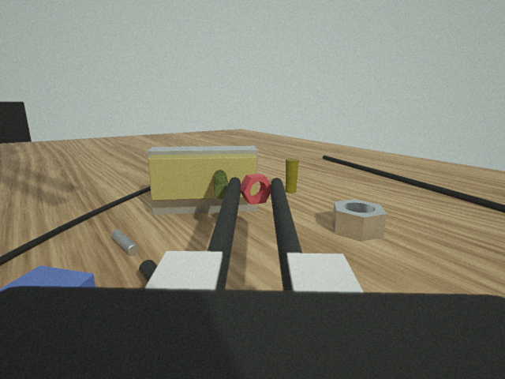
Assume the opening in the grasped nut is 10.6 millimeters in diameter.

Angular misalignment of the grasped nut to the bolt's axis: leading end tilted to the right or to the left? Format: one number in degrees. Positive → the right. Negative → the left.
-17.6

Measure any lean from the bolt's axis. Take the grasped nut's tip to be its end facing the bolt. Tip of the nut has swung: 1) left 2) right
1

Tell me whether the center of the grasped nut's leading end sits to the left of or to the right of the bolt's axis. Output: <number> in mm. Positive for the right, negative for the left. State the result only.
18

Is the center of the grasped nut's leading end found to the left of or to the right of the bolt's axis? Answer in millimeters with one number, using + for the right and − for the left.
18

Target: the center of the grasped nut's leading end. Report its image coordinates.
[252, 187]

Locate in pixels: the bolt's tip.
[222, 192]

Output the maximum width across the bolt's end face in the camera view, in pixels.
16

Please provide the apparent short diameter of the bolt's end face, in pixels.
15

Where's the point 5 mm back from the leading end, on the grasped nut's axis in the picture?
[256, 189]

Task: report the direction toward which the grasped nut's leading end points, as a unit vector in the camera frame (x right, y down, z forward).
[-0.44, -0.24, 0.86]

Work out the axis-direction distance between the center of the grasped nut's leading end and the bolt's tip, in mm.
5

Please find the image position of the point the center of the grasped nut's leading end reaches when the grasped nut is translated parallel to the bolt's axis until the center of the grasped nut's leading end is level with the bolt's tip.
[251, 184]
